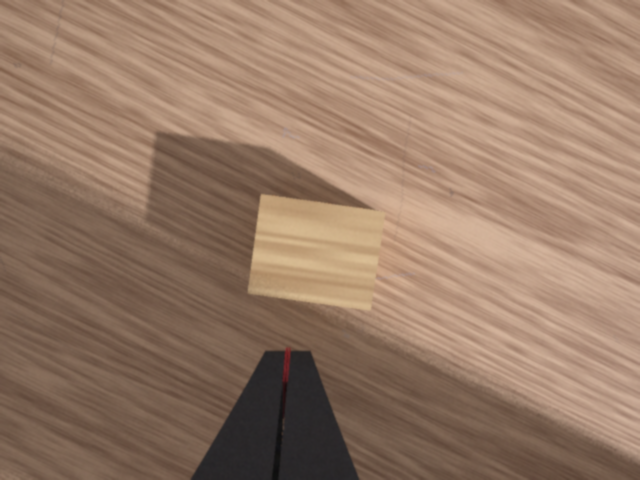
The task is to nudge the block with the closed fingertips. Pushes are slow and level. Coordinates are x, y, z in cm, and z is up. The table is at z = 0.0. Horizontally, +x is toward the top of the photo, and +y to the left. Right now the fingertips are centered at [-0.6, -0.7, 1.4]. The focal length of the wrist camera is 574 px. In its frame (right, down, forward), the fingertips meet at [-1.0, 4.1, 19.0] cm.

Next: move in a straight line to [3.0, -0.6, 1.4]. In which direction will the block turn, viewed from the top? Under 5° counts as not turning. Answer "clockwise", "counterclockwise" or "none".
clockwise

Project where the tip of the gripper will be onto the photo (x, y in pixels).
[284, 259]

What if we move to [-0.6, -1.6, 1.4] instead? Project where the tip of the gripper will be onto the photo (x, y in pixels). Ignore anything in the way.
[314, 364]

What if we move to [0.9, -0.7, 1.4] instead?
[288, 321]
